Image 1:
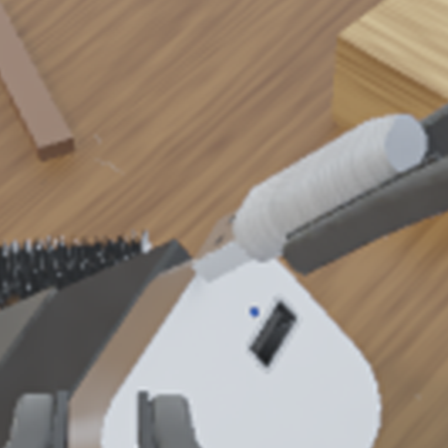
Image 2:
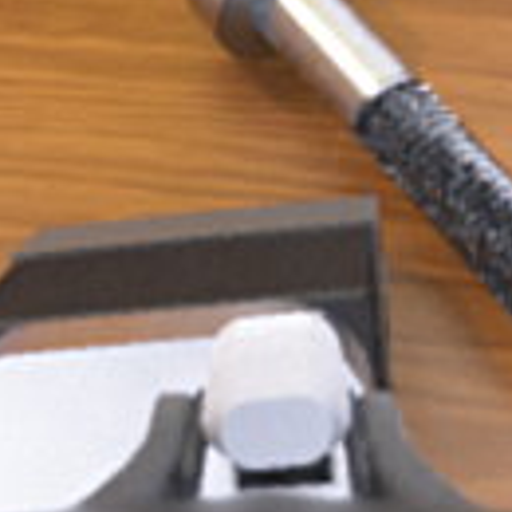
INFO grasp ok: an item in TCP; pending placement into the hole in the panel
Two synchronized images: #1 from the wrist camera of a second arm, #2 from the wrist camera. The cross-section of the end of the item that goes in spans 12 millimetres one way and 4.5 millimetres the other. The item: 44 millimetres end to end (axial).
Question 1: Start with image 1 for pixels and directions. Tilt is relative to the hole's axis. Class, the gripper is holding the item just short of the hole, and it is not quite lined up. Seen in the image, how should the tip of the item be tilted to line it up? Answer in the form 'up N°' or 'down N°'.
up 4.5°
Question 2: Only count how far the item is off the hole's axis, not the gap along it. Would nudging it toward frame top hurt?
Yes
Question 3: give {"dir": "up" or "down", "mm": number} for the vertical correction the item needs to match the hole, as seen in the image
{"dir": "down", "mm": 16.4}
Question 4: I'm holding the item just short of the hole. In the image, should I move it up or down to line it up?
down
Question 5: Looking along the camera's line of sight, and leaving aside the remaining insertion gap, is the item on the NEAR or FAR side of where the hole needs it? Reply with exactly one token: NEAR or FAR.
NEAR
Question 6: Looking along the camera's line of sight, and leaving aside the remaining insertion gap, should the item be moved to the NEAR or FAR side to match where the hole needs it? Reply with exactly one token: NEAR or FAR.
FAR
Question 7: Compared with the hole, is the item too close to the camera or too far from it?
Too close
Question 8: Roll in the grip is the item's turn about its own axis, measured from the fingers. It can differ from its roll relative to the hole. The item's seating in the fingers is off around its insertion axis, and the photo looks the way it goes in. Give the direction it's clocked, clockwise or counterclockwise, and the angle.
counterclockwise, 5.9°
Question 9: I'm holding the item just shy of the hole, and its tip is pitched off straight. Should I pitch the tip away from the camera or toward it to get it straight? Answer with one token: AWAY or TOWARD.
AWAY
